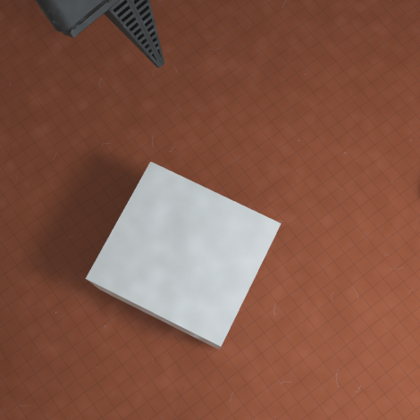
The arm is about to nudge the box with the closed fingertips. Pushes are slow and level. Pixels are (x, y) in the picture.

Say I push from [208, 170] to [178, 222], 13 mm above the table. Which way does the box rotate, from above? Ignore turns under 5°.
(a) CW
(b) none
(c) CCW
c
